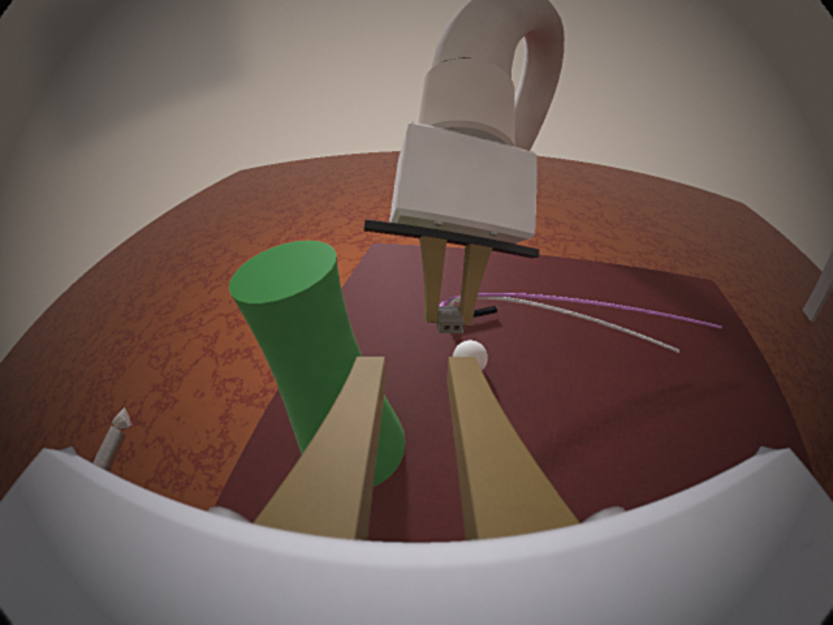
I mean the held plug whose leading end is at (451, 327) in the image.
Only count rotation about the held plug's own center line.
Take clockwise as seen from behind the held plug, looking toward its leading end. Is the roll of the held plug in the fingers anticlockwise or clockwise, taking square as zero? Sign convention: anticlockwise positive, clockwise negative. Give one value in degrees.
-6
